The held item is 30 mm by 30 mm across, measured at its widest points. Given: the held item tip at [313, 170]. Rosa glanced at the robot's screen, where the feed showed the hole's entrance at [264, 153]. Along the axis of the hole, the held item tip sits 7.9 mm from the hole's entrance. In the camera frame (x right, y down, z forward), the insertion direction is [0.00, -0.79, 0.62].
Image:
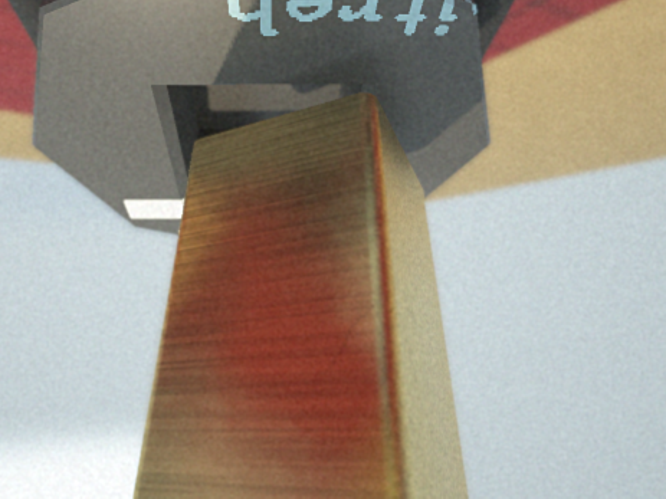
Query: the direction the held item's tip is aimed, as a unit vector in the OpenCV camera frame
[0.06, -0.81, 0.59]
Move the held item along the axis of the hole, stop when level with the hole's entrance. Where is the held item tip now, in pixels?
[311, 134]
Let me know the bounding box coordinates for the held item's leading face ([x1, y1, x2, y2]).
[188, 88, 426, 225]
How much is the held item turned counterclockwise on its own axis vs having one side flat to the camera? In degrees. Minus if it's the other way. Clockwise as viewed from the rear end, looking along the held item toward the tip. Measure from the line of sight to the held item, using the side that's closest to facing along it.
23
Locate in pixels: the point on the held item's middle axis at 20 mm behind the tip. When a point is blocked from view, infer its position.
[313, 286]
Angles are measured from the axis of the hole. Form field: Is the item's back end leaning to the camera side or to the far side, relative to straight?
The back end leans 2° to the far side.
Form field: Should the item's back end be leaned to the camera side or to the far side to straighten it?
The back end should be leaned 2° to the camera side.
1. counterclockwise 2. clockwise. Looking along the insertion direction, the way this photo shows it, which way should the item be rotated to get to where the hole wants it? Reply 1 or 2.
2
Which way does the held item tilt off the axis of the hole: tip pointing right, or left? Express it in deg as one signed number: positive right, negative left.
3
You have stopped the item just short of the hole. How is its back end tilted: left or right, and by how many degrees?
Left, 3°
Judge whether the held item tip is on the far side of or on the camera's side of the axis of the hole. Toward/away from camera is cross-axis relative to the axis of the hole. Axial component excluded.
Camera's side
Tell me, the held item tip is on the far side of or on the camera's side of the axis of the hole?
Camera's side
